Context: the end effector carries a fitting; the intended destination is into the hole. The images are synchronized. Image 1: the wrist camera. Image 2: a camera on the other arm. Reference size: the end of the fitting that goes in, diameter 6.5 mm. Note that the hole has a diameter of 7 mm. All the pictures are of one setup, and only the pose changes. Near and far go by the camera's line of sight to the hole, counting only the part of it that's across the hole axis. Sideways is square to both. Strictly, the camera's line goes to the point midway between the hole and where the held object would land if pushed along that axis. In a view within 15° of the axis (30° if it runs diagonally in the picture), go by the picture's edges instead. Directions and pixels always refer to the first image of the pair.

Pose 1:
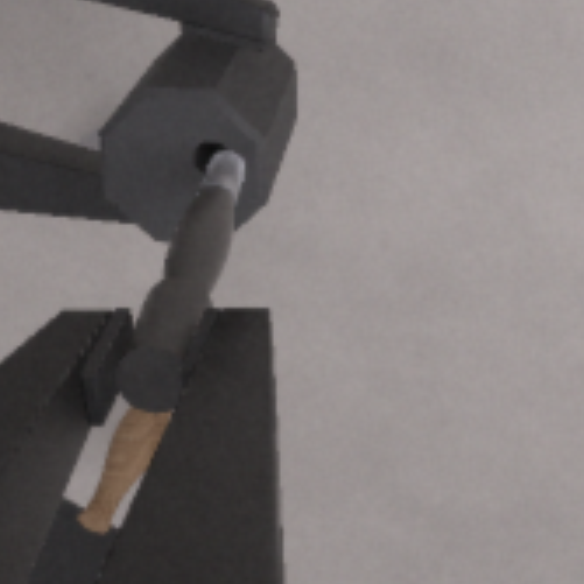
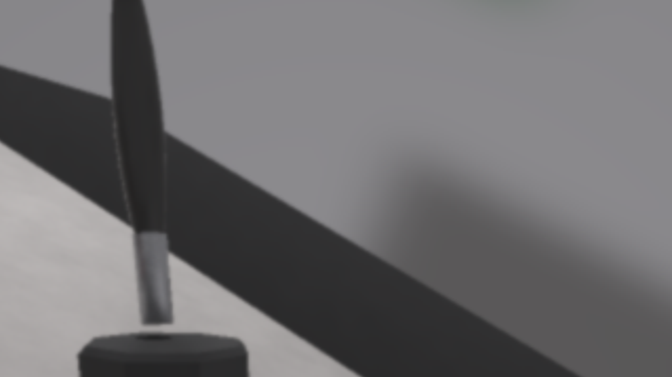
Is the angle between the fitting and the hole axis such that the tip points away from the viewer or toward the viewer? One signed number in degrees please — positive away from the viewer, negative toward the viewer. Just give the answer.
3
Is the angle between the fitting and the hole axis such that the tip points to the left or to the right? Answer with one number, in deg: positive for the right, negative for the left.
-2
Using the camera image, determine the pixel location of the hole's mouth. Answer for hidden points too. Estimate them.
[211, 159]

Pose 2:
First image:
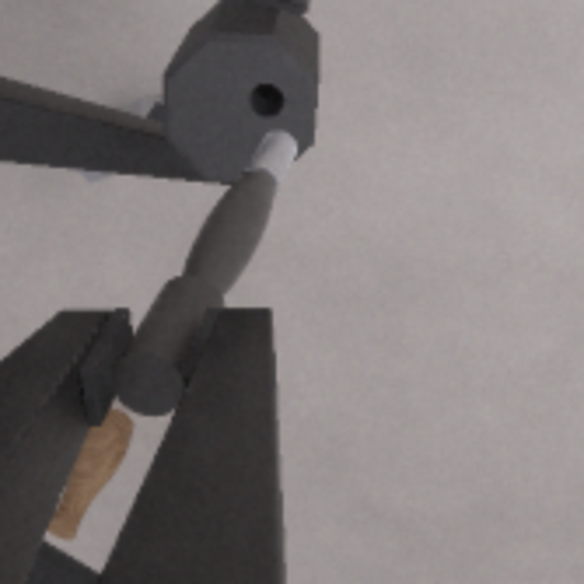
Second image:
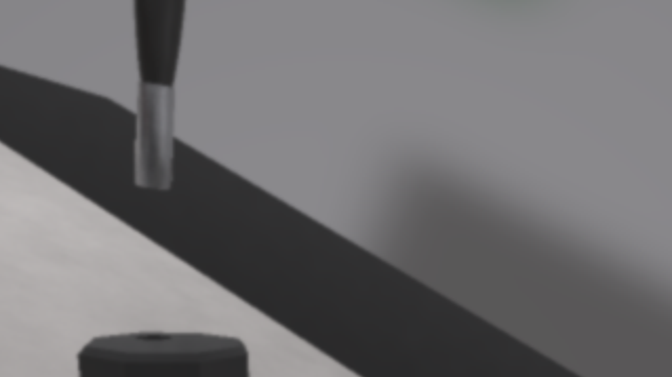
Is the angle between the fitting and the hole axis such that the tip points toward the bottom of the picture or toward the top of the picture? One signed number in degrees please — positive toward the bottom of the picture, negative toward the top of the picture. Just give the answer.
-5
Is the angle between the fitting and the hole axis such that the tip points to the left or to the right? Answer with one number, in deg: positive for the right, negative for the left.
9
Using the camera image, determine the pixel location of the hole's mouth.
[266, 100]

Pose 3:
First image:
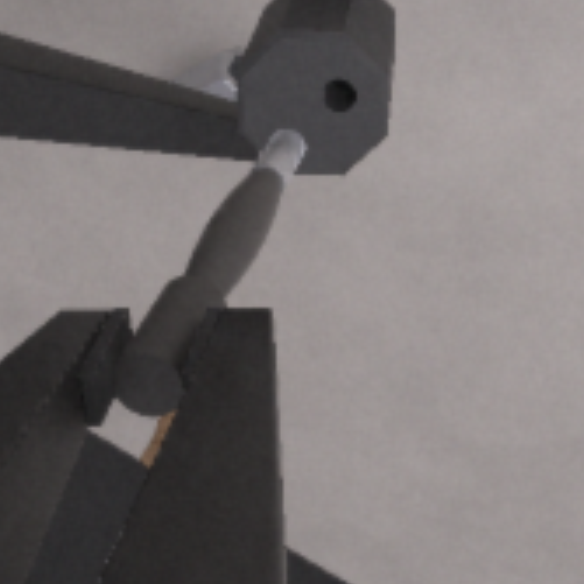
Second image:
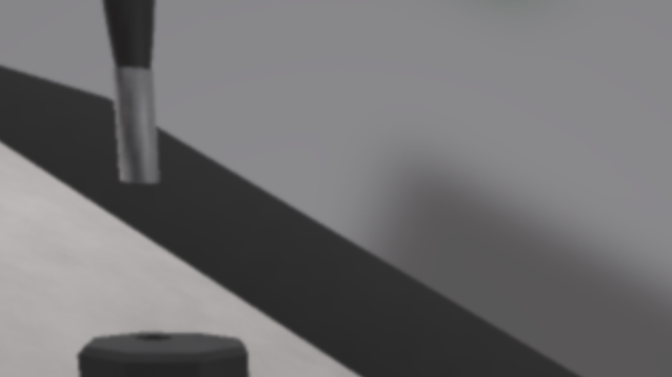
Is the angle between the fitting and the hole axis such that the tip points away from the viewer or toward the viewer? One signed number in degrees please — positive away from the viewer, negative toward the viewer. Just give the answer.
-2
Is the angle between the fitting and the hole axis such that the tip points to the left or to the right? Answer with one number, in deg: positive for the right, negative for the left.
6
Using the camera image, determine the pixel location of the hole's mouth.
[339, 95]
